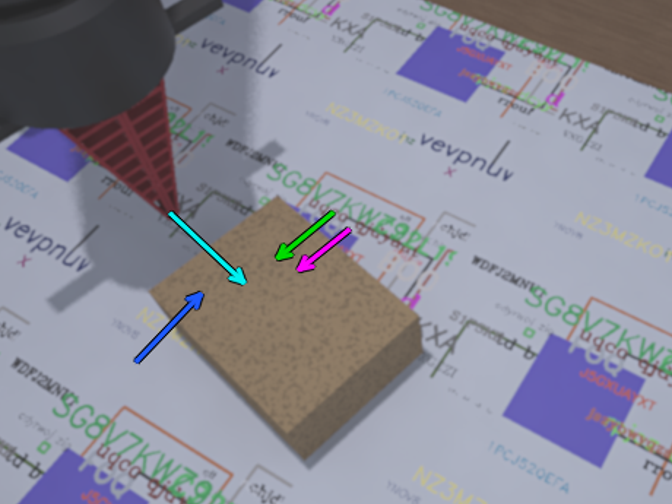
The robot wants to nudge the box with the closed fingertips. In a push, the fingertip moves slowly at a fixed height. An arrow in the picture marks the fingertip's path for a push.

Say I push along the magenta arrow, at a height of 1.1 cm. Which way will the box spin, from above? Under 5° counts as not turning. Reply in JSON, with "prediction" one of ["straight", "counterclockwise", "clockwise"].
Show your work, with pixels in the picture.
The push goes from (348, 230) to (299, 269).
In the picture, it goes mostly left.
The center of mass is at (290, 322). Projected to the push's height, it's at (293, 330).
The push's line passes above the center of mass.
Pushing left, above the center of mass, turns it counterclockwise.
Answer: {"prediction": "counterclockwise"}
